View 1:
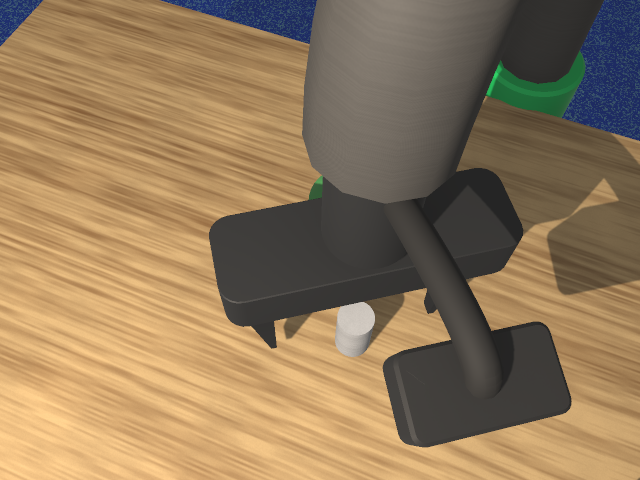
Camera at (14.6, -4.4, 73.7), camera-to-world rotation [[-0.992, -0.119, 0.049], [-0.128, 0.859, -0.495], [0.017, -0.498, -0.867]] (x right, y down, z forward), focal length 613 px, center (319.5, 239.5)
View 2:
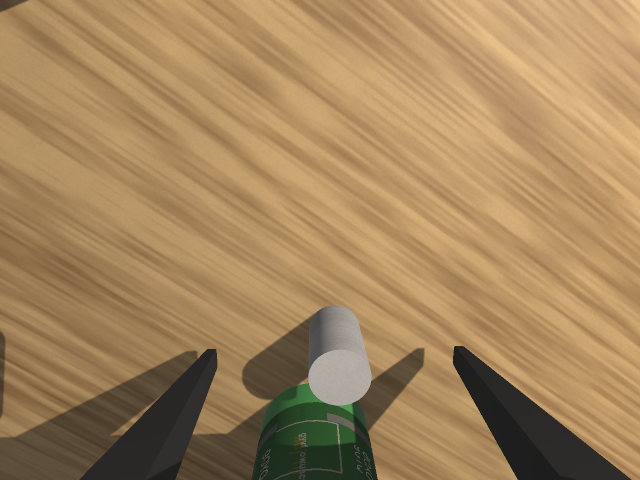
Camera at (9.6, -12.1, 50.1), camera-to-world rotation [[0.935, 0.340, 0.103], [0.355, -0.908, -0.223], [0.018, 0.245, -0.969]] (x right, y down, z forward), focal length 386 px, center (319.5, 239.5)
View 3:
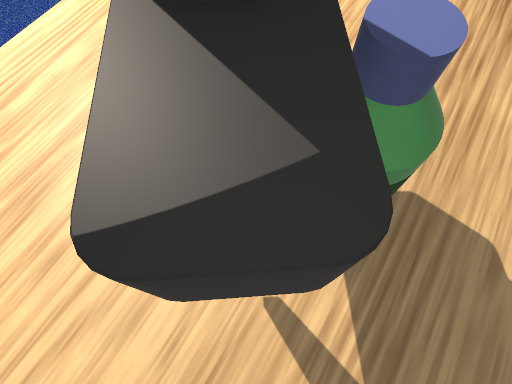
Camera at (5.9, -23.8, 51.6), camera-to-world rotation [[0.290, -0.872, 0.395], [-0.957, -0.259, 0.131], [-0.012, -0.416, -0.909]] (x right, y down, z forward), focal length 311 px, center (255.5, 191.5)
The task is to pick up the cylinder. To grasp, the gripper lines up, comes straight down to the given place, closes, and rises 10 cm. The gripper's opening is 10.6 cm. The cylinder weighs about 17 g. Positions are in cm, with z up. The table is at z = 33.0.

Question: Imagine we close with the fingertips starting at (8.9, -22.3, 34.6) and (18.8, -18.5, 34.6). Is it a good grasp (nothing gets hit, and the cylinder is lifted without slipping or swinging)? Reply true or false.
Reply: true
